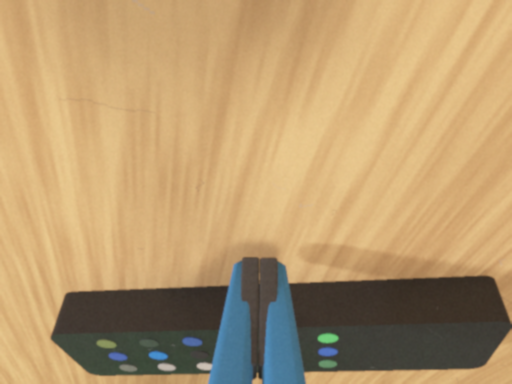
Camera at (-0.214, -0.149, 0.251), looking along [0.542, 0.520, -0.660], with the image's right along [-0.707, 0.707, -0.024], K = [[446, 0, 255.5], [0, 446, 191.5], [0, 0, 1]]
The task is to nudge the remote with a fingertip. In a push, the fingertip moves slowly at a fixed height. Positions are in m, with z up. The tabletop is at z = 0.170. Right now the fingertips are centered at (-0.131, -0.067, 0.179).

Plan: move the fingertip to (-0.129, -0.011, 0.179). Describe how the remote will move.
It slides, and turns clockwise by about 15° (seen from above).

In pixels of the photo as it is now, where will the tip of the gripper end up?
(359, 326)

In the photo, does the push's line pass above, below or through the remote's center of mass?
Above it
